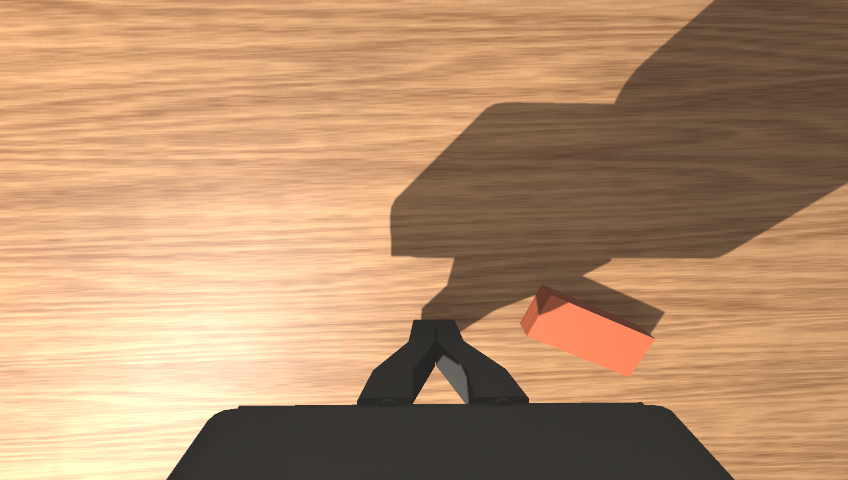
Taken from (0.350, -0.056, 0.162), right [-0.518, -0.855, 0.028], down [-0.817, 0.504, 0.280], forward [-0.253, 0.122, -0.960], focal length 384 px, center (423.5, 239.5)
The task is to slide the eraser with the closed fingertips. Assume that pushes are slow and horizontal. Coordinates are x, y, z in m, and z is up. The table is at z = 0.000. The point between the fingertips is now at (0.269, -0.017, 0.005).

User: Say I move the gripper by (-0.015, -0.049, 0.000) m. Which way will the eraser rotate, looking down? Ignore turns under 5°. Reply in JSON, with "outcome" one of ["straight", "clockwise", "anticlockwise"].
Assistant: {"outcome": "clockwise"}
